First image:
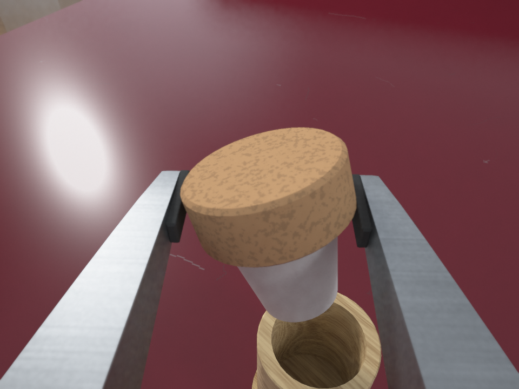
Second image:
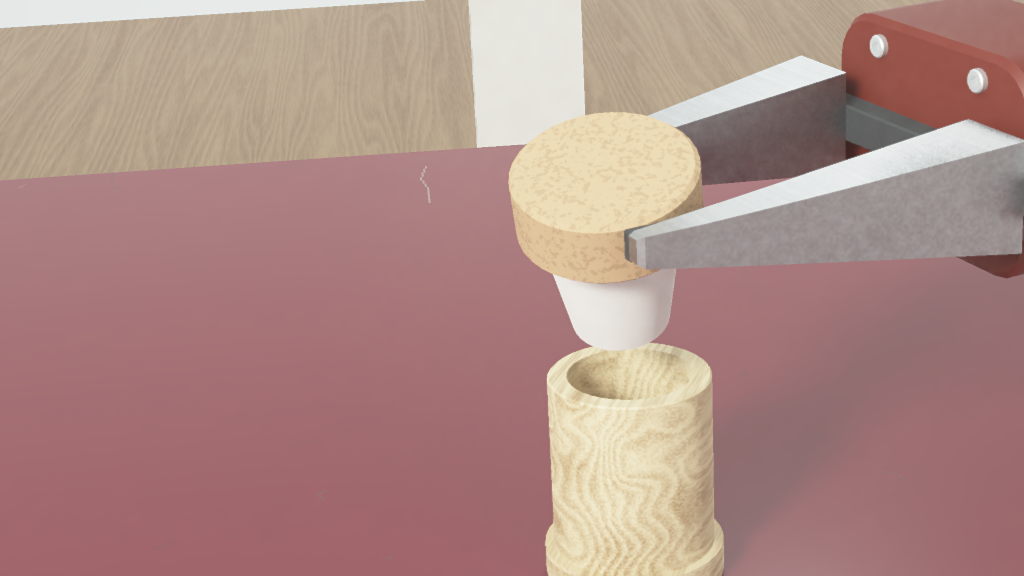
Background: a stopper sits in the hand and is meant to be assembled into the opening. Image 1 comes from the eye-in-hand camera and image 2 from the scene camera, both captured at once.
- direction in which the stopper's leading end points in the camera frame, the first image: [0.26, 0.84, 0.48]
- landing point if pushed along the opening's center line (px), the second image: (623, 388)
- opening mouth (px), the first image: (318, 339)
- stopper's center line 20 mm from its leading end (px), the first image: (281, 232)
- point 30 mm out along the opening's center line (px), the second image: (625, 241)

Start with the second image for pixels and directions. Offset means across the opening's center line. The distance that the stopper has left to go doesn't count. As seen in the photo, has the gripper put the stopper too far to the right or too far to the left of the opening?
It has put it too far to the left.
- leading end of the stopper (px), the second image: (621, 317)

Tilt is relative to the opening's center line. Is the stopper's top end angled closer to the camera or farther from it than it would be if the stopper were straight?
It's angled closer to the camera.

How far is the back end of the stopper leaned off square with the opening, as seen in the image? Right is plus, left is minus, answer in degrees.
-3.5°

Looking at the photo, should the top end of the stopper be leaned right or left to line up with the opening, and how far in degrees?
Right, 3.5°
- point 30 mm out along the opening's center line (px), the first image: (331, 277)
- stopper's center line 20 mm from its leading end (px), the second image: (612, 243)
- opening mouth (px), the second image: (629, 373)
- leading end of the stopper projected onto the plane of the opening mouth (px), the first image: (295, 323)
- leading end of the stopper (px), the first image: (299, 292)

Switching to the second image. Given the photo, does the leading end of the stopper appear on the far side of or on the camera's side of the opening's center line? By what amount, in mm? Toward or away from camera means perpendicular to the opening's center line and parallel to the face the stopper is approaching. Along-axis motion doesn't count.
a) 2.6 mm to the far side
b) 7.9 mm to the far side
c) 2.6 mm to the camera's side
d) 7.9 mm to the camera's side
d

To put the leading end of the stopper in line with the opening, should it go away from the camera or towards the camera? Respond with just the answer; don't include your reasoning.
away
